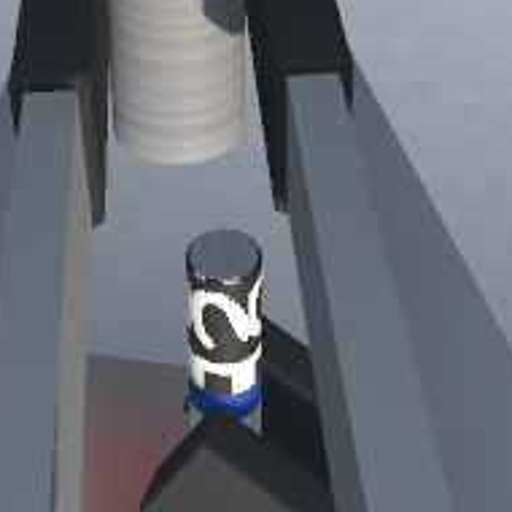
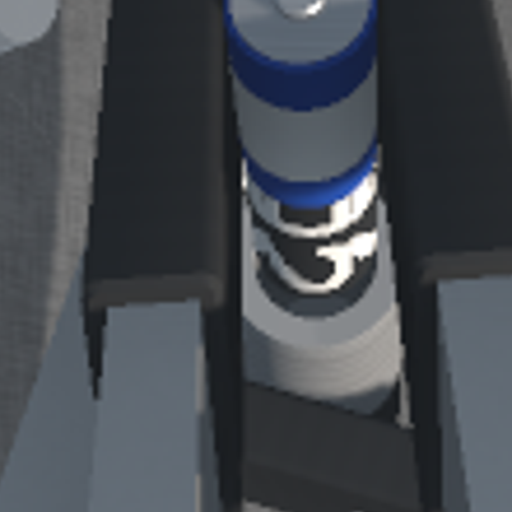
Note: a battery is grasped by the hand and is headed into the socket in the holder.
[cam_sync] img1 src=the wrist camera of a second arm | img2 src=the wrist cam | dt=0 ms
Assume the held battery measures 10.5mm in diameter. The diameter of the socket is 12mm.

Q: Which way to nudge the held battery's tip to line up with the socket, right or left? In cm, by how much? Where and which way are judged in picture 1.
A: Left, 0.57 cm
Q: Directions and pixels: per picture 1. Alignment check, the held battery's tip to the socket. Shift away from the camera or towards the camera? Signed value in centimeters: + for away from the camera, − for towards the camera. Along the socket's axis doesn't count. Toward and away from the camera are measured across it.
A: 0.22
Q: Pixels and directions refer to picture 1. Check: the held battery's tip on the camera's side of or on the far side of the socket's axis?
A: Camera's side
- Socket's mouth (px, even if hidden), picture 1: [179, 121]
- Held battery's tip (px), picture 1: [224, 253]
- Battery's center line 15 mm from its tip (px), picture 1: [224, 337]
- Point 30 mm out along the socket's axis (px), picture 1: [183, 297]
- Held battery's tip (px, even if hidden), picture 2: [315, 241]
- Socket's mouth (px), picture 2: [315, 258]
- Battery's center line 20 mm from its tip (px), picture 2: [309, 146]
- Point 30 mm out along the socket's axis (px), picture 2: [307, 128]
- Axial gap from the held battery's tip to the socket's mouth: 2.02 cm
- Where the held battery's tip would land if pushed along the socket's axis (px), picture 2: [320, 320]
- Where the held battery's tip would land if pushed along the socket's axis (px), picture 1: [223, 131]
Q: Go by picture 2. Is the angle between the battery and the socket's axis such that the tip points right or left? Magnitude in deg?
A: 0.0°
